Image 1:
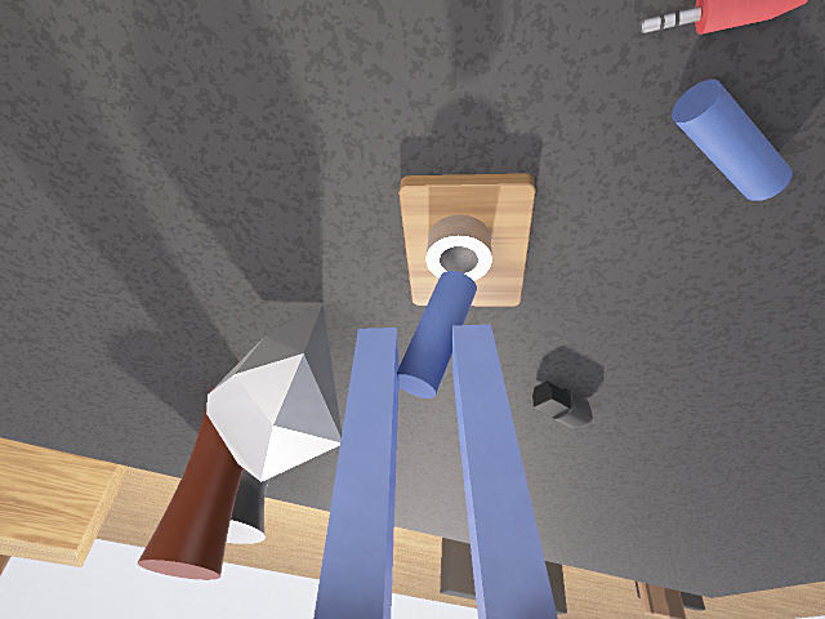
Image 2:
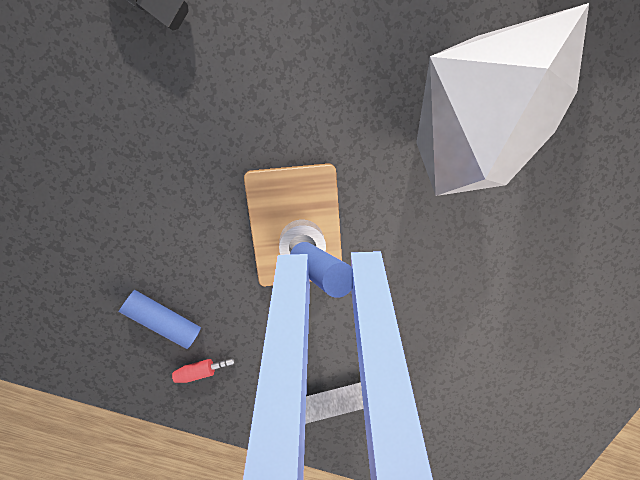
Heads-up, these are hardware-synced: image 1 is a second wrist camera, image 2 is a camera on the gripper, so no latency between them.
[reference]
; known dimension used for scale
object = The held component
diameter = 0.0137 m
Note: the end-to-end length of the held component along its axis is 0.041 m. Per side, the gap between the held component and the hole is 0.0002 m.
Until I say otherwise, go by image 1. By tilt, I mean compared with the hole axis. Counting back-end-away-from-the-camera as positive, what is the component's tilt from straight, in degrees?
6 degrees
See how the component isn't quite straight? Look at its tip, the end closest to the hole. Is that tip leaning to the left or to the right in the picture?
Right
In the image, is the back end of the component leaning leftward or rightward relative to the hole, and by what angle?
Leftward, 17°
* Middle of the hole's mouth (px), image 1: (458, 260)
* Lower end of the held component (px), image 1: (458, 284)
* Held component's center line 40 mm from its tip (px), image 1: (416, 383)
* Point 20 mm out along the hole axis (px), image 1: (457, 302)
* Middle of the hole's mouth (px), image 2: (302, 247)
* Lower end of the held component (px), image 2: (303, 256)
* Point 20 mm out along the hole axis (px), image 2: (304, 262)
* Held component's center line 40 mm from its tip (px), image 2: (338, 279)
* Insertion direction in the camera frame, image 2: [-0.08, -0.31, 0.95]
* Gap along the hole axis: 1.16 cm
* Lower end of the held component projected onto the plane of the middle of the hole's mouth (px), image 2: (302, 247)
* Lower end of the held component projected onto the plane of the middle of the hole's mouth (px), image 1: (458, 260)
